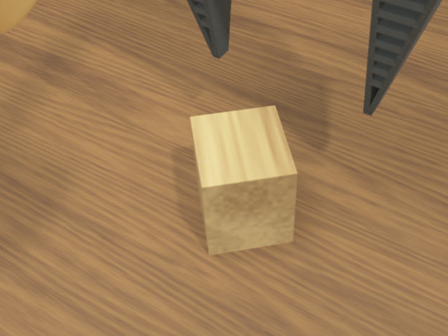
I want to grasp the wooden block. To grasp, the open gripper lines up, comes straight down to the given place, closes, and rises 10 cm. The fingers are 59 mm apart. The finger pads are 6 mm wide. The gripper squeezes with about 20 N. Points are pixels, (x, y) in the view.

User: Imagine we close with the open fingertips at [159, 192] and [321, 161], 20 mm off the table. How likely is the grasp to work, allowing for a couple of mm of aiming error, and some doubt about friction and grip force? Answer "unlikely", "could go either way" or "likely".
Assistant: likely
